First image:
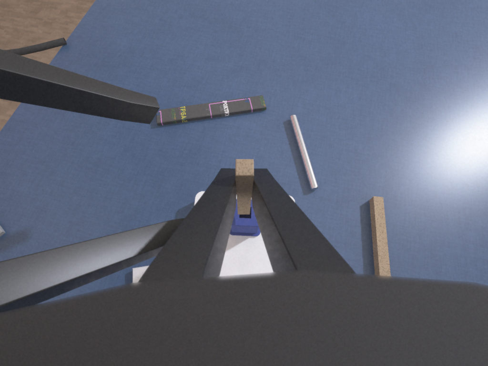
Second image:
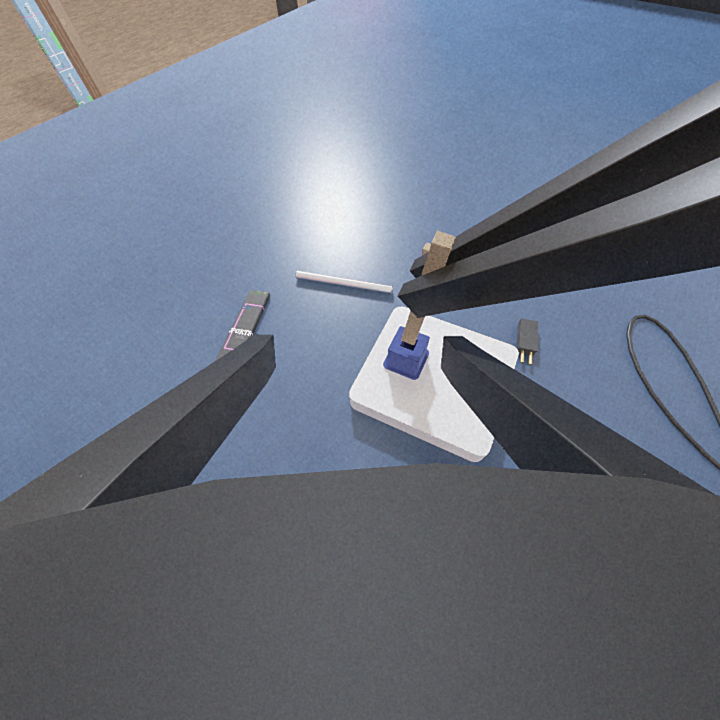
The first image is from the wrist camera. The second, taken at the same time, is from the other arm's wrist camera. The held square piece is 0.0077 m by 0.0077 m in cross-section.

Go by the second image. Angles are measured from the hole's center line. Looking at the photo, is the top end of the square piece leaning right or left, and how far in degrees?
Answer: Right, 5°
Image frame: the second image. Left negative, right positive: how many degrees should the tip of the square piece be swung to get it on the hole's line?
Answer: 5°
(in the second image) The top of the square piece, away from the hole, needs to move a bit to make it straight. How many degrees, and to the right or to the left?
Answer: 5° to the left
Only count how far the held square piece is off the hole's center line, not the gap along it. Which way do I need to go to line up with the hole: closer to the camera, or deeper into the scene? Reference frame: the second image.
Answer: Deeper into the scene.
